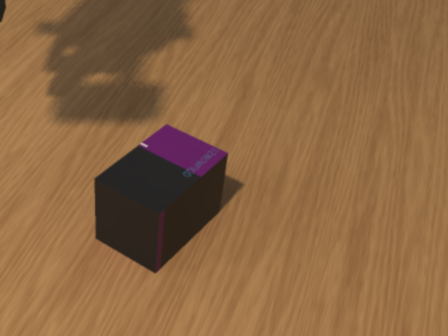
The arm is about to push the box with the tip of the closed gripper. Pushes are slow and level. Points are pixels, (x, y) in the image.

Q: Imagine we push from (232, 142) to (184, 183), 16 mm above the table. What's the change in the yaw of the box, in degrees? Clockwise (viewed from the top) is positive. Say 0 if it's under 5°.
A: 0
